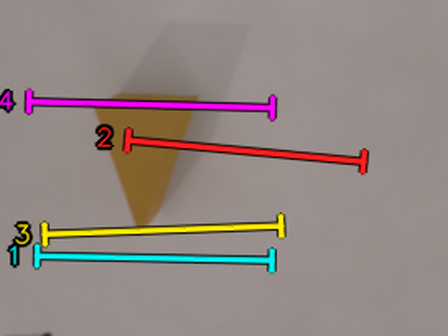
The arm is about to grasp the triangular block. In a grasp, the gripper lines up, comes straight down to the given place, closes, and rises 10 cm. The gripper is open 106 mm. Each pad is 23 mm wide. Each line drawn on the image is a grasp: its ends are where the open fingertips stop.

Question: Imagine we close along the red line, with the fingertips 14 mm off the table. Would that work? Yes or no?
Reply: No
